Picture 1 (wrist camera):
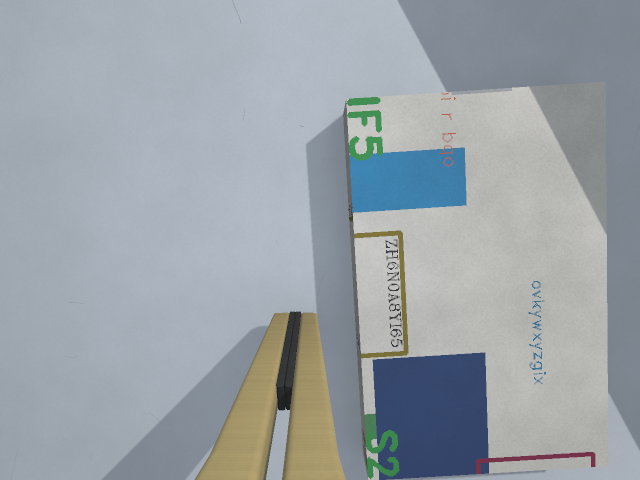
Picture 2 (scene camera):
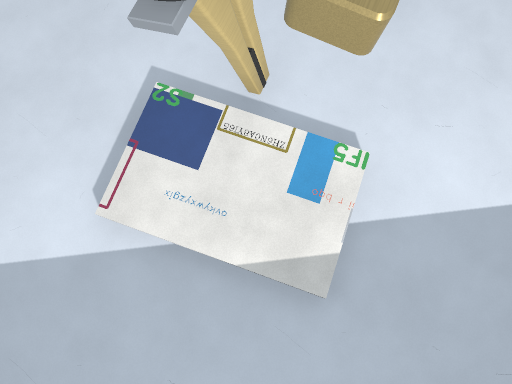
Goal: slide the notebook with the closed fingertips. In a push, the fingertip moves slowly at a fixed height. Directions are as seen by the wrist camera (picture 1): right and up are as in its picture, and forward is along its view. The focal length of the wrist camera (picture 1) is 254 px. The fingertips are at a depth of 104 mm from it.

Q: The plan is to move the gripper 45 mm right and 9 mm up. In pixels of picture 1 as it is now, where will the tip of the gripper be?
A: (405, 297)

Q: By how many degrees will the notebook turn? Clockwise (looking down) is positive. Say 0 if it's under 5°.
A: 0
